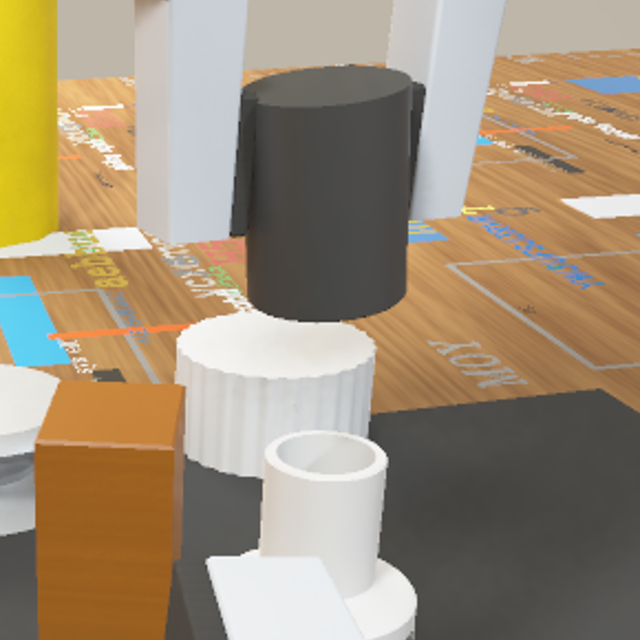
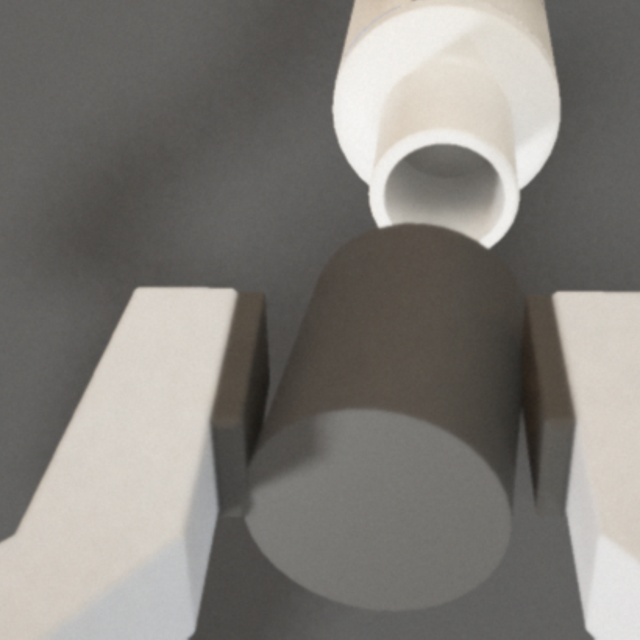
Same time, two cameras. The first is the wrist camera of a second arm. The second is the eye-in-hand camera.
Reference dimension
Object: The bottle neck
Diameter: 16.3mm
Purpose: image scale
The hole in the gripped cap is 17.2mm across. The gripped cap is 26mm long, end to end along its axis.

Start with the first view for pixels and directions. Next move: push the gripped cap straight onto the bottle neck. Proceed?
No. Swing the gripped cap's tail end 4° right and 3° to the far side, pivoting on its leading end. Move the gripped cap 0.16 cm right and 0.10 cm to the far side. Then slide it straight on.
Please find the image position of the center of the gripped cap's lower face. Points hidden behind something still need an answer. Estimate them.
[326, 294]
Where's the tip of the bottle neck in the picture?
[325, 453]
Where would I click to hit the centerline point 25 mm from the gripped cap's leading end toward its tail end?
[325, 96]
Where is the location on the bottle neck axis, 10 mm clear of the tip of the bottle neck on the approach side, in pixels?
[331, 384]
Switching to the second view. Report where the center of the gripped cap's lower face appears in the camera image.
[420, 314]
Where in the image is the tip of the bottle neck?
[444, 198]
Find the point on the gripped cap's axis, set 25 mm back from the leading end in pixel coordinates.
[378, 504]
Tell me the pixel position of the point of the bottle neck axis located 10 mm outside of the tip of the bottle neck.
[442, 245]
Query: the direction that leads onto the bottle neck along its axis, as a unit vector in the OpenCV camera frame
[0.00, -0.53, 0.85]
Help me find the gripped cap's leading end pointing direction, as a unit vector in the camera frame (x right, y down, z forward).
[0.10, -0.53, 0.84]
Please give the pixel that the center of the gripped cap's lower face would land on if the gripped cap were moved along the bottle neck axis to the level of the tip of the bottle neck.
[427, 196]
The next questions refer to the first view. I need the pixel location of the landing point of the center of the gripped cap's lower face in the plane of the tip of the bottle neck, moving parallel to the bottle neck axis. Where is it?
[313, 455]
